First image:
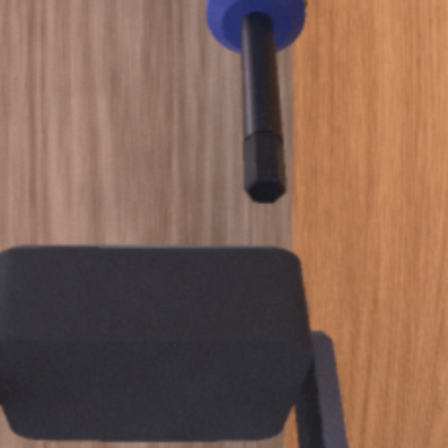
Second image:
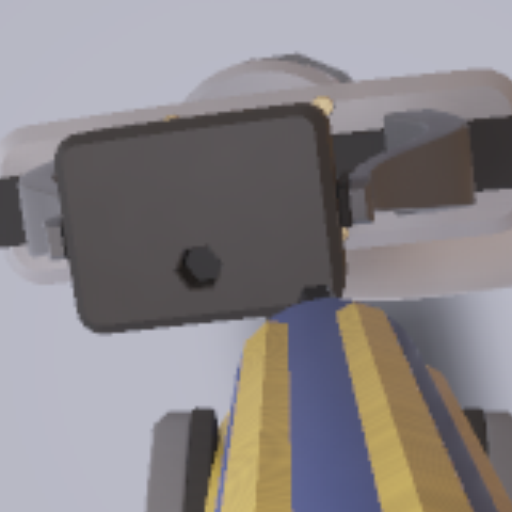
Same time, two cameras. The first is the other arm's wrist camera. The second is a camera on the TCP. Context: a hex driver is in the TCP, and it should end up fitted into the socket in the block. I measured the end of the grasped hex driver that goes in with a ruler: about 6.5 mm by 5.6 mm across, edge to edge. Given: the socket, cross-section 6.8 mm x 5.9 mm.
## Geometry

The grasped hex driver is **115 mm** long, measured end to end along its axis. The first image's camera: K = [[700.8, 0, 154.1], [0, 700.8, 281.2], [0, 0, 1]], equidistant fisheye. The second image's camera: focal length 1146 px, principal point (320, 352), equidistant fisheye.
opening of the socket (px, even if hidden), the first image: (143, 275)
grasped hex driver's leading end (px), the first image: (265, 192)
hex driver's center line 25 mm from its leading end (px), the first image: (260, 85)
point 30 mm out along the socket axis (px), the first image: (144, 131)
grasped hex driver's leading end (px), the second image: (317, 304)
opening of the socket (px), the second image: (199, 268)
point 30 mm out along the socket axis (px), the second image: (164, 307)
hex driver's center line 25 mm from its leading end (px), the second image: (323, 344)
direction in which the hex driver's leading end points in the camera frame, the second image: [-0.03, -0.23, 0.97]
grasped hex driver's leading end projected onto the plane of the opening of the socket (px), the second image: (320, 290)
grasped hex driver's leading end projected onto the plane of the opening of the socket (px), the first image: (273, 253)
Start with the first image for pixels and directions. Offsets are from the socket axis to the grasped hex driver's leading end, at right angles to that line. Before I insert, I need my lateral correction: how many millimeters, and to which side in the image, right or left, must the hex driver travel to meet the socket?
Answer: 18.3 mm, left
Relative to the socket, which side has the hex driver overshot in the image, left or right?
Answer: Right
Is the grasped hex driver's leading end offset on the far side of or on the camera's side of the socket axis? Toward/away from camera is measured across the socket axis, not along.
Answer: camera's side
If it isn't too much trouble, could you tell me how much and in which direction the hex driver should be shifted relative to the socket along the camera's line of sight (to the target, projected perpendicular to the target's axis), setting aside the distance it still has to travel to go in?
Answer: 3.4 mm away from the camera
